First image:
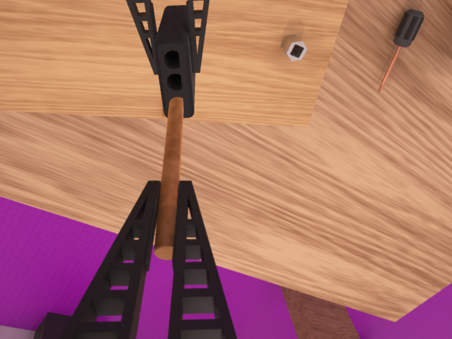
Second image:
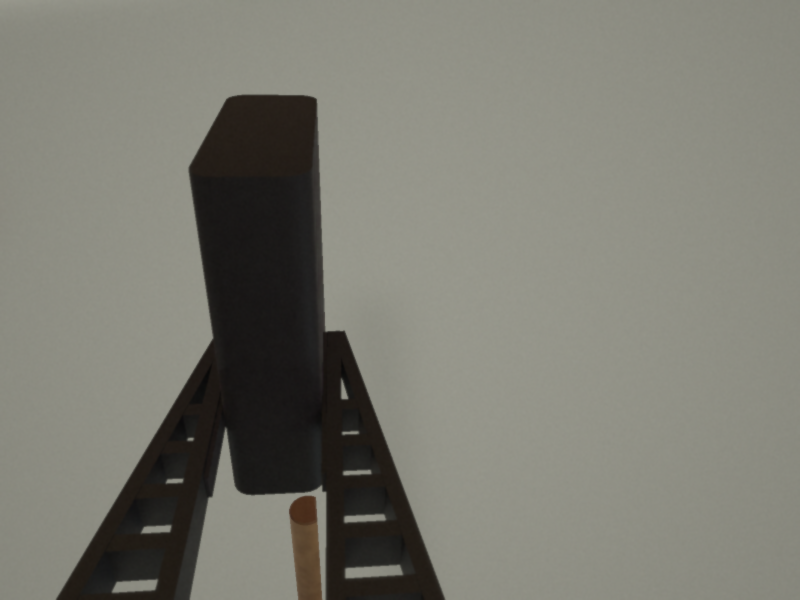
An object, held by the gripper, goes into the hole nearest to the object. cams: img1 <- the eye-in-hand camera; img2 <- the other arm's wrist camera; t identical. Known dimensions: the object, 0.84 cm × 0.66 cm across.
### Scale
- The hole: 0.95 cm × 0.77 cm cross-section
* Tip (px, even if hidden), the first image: (178, 104)
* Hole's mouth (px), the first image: (175, 82)
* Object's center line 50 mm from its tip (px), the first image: (172, 179)
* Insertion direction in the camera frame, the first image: [-0.05, -0.62, 0.78]
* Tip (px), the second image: (306, 509)
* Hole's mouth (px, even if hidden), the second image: (288, 420)
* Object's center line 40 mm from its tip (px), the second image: (313, 596)
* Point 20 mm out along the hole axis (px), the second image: (293, 484)
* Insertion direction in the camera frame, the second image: [0.03, -0.85, -0.52]
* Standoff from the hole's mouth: 27.0 mm
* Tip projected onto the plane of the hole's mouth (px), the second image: (301, 423)
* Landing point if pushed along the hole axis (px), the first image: (180, 79)

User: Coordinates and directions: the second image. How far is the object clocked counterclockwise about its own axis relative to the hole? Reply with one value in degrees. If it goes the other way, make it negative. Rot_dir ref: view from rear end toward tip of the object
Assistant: -4

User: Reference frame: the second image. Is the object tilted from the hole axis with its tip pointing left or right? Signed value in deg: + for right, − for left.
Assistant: 0

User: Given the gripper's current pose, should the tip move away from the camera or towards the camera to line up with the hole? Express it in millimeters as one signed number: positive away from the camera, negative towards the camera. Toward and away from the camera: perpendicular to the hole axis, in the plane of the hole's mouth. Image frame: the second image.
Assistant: 1.5

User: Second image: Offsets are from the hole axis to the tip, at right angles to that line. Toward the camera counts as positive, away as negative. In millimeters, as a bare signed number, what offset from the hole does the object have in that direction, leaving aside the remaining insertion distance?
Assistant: 1.5

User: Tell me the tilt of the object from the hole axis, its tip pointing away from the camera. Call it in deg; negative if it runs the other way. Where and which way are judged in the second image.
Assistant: -6

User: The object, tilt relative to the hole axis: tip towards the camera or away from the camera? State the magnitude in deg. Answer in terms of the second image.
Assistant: Towards, 6 degrees
